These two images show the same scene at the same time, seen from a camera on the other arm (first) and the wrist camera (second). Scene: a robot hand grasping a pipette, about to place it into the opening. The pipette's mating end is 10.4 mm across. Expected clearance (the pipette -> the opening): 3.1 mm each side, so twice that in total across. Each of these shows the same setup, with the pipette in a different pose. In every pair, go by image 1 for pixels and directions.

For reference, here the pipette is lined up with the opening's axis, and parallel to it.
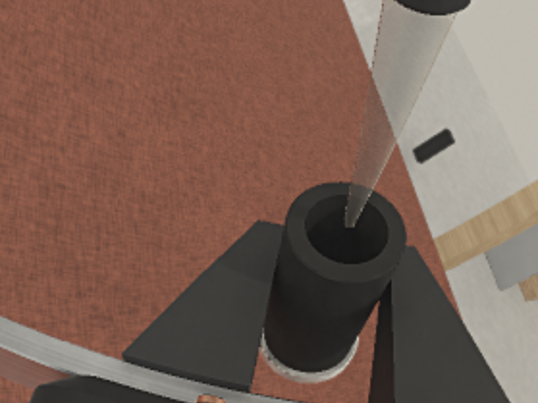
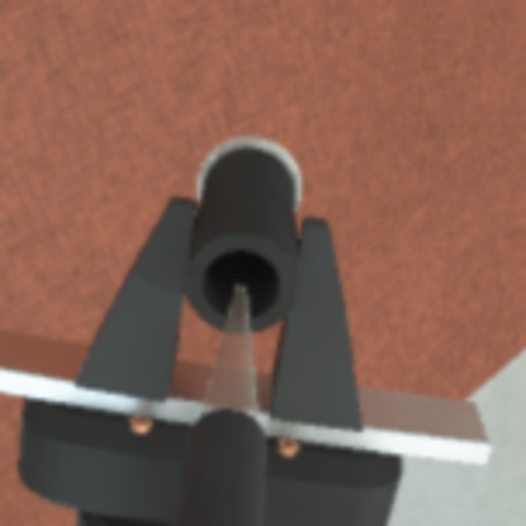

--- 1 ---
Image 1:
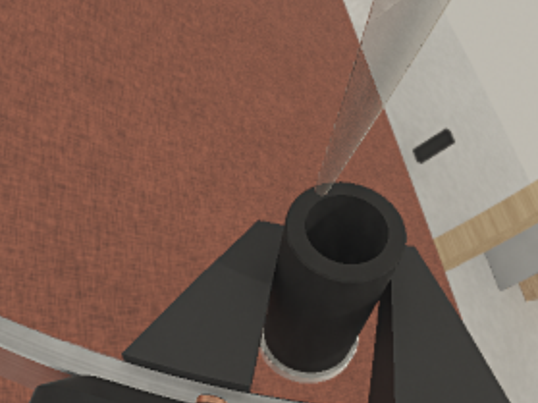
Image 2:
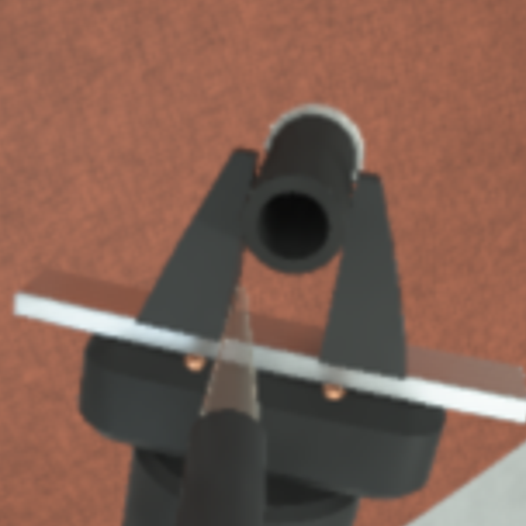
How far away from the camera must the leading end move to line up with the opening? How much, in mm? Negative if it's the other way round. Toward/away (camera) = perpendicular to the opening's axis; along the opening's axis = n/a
+9
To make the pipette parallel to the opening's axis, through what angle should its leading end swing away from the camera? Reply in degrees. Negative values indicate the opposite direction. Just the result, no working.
-0.5
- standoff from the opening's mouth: 20 mm
